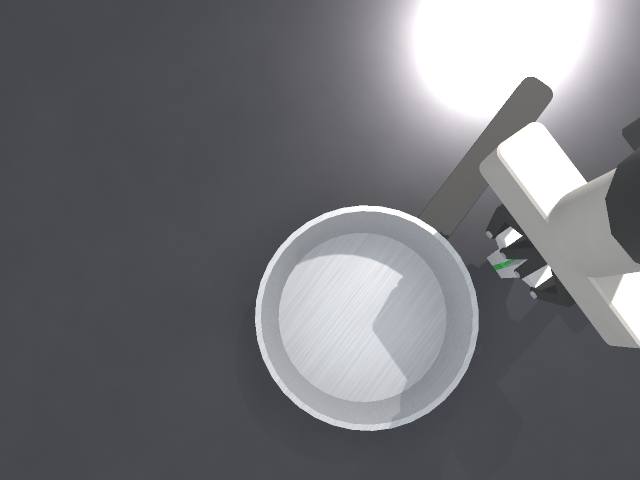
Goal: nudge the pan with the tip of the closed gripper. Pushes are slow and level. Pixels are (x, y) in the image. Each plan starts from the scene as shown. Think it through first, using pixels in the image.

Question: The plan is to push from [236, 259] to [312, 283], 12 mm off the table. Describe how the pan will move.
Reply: Center of mass: [372, 304]
Looking along the push, its line passes 1 mm left of the center of mass.
That leaves almost no lever to turn it.
Answer: It slides along with almost no turn.

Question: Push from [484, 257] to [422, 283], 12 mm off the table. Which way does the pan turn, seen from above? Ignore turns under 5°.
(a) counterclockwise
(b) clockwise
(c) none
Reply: Center of mass: [372, 304]
The line of the push goes through the center of mass.
That leaves almost no lever to turn it.
Answer: c
